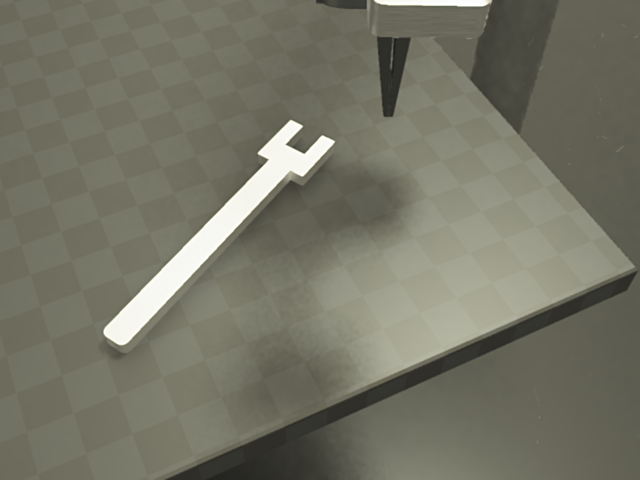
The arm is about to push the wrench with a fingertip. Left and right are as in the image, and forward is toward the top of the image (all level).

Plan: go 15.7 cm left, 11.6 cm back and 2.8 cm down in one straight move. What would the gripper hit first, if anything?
Nothing
